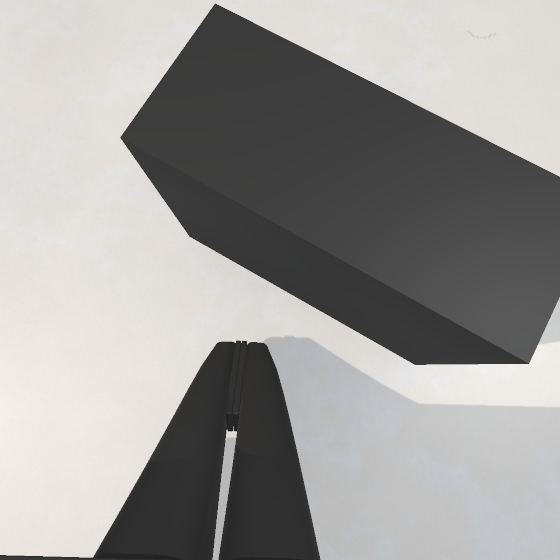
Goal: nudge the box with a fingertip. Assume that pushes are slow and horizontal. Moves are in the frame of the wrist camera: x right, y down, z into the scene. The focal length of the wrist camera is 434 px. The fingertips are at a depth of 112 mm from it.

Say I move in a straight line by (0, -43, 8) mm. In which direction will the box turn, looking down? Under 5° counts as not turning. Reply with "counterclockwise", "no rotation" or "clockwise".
clockwise
